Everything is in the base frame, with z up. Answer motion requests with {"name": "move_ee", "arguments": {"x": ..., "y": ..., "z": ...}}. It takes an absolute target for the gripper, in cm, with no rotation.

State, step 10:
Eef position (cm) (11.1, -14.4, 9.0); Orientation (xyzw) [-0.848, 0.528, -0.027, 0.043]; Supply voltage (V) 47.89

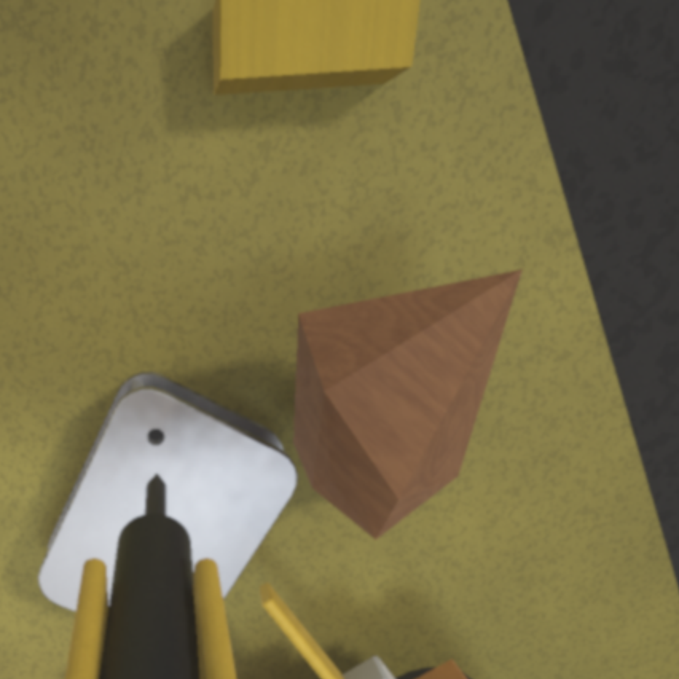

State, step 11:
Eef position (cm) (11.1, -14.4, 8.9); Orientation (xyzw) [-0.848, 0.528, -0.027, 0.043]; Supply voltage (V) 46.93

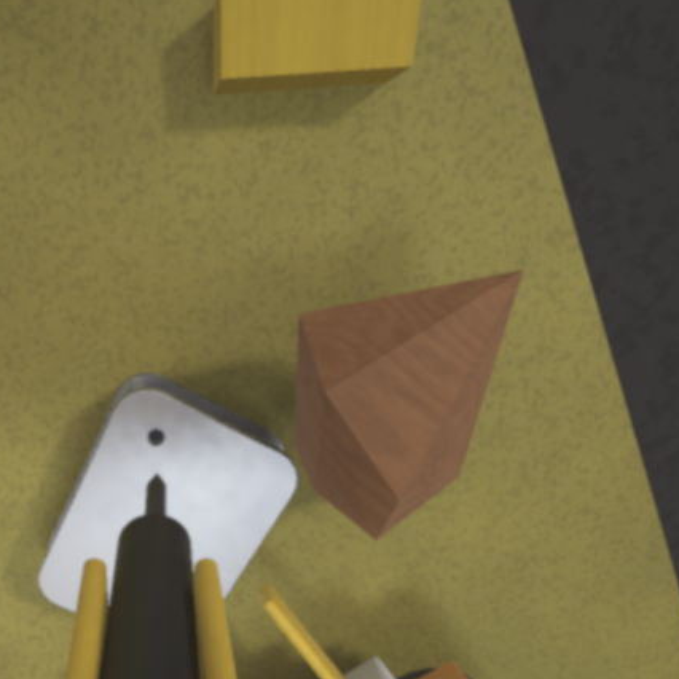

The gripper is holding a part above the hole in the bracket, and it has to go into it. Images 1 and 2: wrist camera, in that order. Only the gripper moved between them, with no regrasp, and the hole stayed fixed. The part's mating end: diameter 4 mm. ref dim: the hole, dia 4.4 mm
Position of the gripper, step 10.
(11.1, -14.4, 9.0)
